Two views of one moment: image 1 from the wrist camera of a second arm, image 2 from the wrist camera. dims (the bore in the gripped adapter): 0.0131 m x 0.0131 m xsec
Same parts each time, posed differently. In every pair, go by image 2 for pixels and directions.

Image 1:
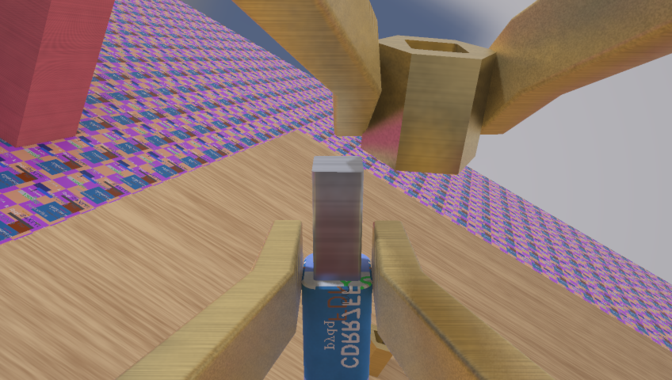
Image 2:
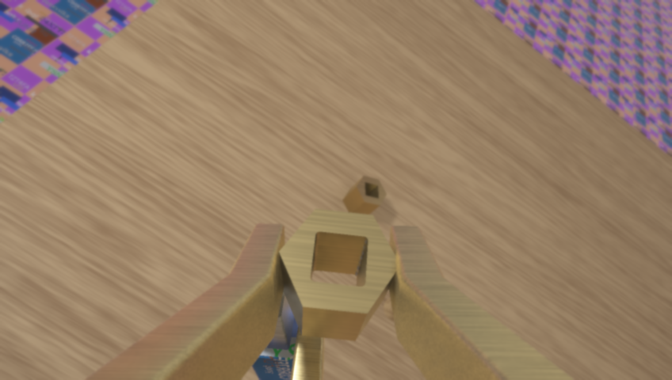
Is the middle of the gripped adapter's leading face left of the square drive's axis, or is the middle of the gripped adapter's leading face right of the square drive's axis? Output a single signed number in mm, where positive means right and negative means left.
20.0

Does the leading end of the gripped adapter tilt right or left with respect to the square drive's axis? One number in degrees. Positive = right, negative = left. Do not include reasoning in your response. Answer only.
-3

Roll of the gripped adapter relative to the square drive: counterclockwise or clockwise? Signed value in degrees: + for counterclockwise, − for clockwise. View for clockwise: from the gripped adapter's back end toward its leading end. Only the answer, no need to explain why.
1

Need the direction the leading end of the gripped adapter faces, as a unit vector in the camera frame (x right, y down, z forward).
[-0.08, 0.50, 0.86]

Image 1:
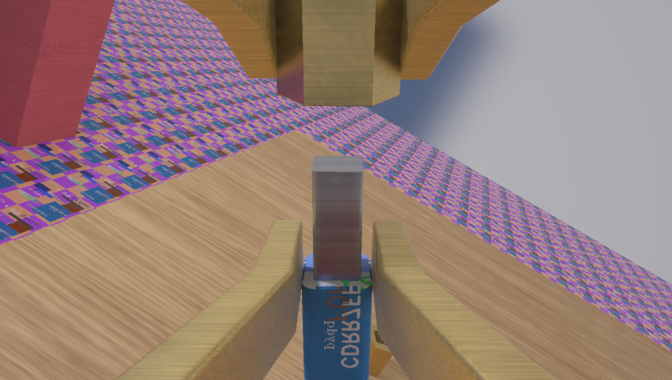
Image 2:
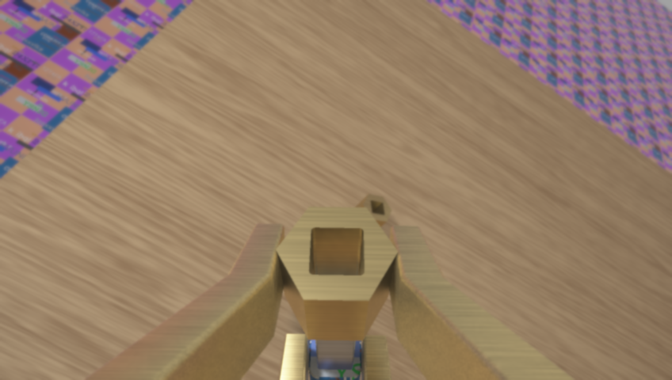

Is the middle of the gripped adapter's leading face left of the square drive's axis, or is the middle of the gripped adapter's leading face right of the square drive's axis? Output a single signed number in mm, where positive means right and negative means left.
0.0

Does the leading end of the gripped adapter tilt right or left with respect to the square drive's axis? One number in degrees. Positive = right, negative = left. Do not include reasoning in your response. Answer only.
0

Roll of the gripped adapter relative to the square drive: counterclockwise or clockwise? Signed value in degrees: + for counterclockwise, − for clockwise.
0

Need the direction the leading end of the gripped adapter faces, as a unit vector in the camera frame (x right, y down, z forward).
[-0.01, 0.59, 0.81]

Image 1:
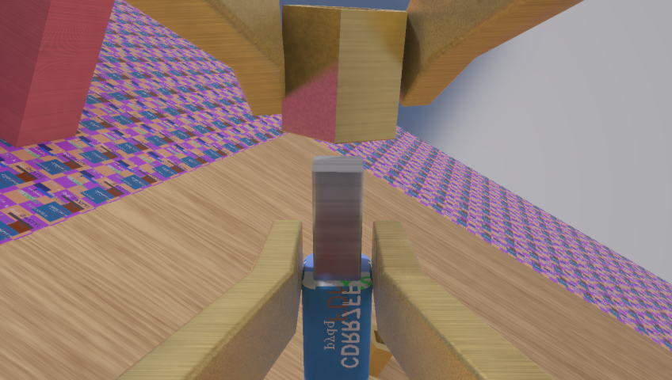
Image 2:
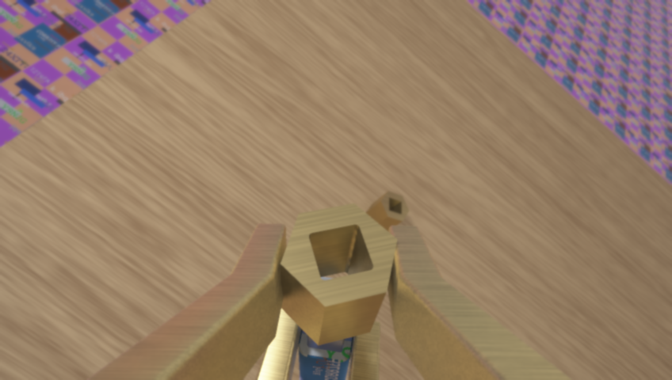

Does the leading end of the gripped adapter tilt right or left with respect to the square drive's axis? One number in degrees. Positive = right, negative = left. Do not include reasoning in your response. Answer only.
-2

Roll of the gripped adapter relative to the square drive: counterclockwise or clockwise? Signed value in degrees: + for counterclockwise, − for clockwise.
25

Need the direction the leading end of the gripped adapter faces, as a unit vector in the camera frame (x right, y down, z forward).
[-0.10, 0.58, 0.81]

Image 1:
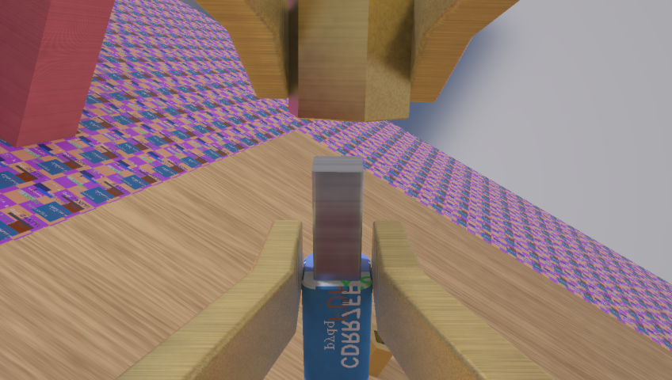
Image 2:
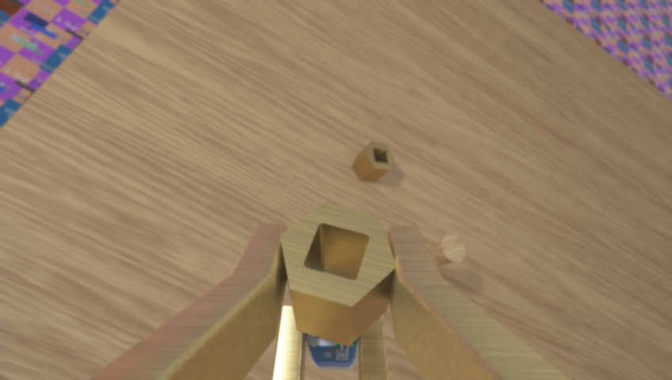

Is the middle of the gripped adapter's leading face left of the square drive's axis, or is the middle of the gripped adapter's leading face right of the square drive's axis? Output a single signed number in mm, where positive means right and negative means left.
1.7

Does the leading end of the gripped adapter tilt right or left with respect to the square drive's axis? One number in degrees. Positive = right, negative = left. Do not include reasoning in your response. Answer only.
-1

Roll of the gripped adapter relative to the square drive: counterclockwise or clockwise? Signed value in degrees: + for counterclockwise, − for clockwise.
-16

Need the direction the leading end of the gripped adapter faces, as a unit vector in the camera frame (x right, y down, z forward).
[-0.01, 0.59, 0.81]
